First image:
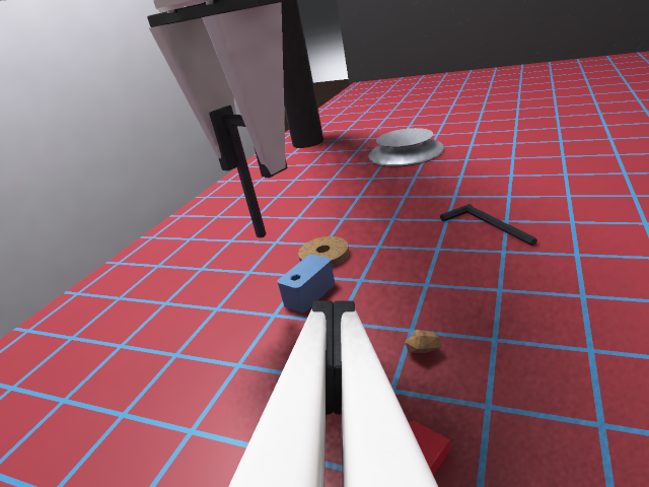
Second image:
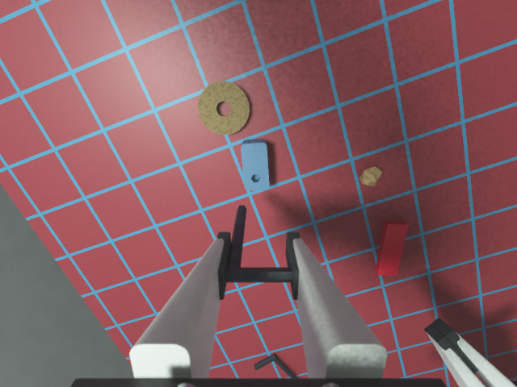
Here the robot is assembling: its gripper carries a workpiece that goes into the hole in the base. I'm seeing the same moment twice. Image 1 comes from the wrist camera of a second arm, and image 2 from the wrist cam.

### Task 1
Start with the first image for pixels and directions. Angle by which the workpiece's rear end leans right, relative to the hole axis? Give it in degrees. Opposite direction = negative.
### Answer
-0.1
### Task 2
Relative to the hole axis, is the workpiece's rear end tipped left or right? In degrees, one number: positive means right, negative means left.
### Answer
-0.1
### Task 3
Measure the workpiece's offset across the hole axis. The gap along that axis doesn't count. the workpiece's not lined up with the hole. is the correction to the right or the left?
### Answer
to the right
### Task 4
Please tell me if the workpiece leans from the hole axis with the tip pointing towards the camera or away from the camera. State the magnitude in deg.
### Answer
Towards, 0.4°
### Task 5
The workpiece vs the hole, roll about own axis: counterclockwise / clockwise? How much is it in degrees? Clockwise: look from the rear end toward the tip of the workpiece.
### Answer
Unclear from this view: somewhere between 21.0° clockwise and 9.0° counterclockwise. I'd look again from closer, or from another side.
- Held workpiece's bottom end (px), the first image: (261,236)
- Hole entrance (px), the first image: (295,277)
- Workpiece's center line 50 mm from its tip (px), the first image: (241,163)
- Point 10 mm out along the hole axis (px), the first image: (292,265)
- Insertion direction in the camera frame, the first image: [0.17, 0.87, 0.47]
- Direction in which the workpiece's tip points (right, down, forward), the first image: [0.17, 0.87, 0.46]
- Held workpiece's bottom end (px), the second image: (242,208)
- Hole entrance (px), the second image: (255,178)
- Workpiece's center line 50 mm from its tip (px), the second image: (236,244)
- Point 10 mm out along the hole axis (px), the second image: (255,182)
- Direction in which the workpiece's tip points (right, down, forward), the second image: [0.00, -0.34, 0.94]
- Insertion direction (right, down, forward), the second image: [-0.01, -0.34, 0.94]
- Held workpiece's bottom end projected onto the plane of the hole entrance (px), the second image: (244,191)
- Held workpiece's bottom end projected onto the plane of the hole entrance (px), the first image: (274,282)
